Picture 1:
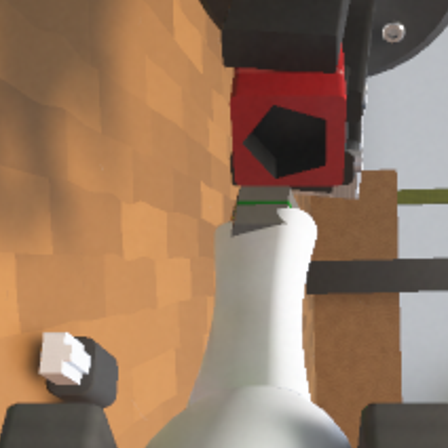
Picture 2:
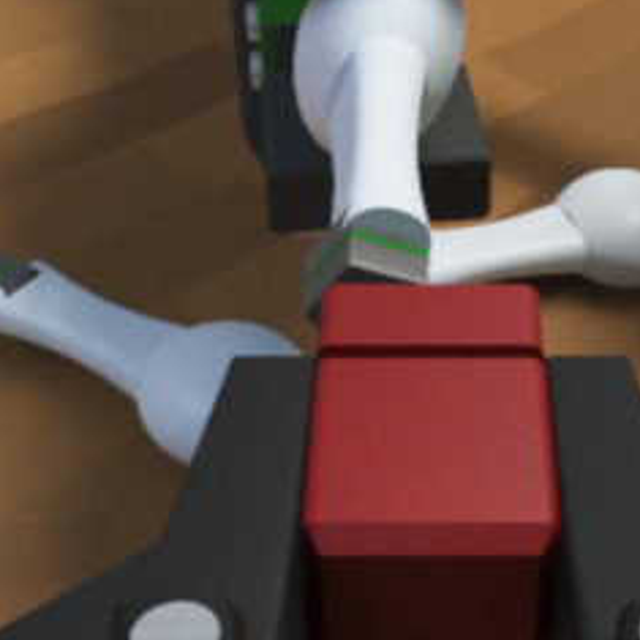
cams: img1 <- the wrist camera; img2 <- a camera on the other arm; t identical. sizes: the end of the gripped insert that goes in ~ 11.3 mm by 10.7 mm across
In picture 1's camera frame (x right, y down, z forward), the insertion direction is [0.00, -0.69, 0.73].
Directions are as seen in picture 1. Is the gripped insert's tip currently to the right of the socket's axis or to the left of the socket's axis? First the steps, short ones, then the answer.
Tip at (266, 211), socket at (288, 143)
Gap along the axis ≈ 10.0 mm
Pushed straight in, it lands at (268, 170)
Its miss has a component of 18.7 px left
Scale that way ≈ 6.63 px/mm
Offset = 18.7 / 6.63 = 2.8 mm
=> Left
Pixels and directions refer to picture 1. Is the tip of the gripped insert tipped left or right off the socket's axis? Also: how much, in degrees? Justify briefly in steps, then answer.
Tip at (266, 211)
30 mm back along its center line: (251, 372)
If it were straight, that would be at (258, 369)
The difference has a component of 7.6 px left
At about 8.5 px/mm, that's 7.6 / 8.5 = 0.9 mm
Its rear end leans asin(0.9 / 30) = 2° that way, so its tip points right
=> 2° right
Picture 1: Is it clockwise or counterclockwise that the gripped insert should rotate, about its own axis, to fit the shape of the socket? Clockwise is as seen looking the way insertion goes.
Clockwise
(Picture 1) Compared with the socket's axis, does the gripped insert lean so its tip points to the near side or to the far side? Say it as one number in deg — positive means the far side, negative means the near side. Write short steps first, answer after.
If it were straight, the gripped insert would be seen about 39° from end-on
It's seen about 40° from end-on
Its rear end leans 40 - 39 = 1° to the far side, so its tip points to the near side
=> -1
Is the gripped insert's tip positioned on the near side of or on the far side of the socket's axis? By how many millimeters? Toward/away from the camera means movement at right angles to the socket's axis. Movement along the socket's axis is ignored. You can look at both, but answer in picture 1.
5.1 mm to the far side
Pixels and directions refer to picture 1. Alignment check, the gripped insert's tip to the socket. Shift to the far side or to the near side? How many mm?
5.1 mm to the near side
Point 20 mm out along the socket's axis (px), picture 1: (286, 228)
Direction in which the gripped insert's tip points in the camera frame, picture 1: [0.03, -0.70, 0.72]
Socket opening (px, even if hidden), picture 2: (430, 369)
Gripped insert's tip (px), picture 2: (370, 315)
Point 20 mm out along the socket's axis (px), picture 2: (430, 214)
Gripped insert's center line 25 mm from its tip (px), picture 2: (375, 155)
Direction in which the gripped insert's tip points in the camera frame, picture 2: [0.02, 0.56, -0.83]
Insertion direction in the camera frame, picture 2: [0.00, 0.58, -0.81]
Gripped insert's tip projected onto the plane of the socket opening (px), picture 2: (366, 398)
